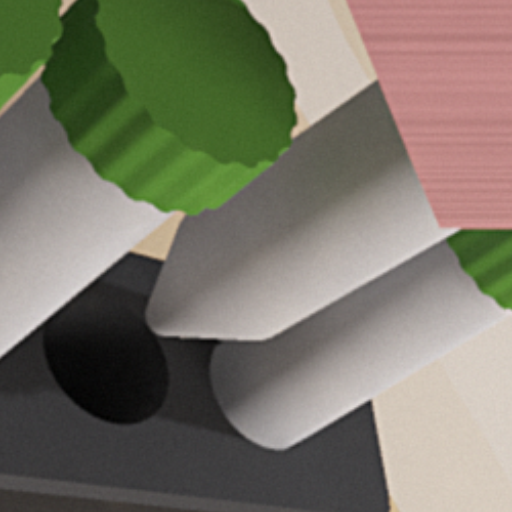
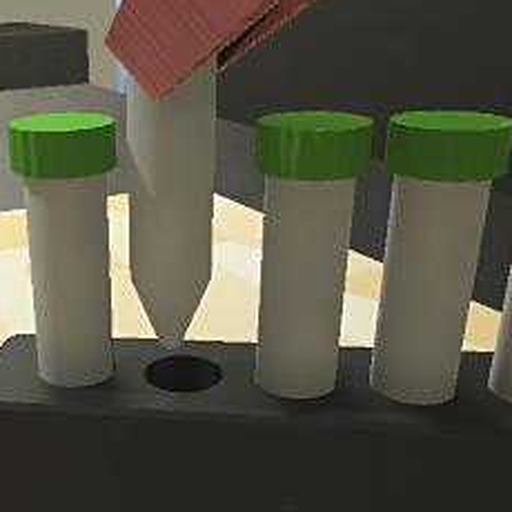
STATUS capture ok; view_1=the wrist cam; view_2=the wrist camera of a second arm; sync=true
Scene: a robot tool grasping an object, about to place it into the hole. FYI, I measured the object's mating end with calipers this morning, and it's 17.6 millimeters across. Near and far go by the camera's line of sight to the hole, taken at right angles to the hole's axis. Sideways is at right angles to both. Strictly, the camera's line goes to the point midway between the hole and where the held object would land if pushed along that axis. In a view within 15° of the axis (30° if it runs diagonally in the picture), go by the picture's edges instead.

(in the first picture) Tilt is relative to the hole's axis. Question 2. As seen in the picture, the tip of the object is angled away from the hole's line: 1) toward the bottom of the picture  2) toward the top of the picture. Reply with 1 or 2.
2

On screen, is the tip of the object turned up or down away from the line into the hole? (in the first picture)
up

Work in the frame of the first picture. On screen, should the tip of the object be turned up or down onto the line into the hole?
down

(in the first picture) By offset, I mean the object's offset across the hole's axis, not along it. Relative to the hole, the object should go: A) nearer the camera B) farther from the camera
A

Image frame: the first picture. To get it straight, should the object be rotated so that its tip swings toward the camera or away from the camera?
Toward the camera

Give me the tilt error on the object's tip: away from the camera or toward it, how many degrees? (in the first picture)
Away from the camera, 2°
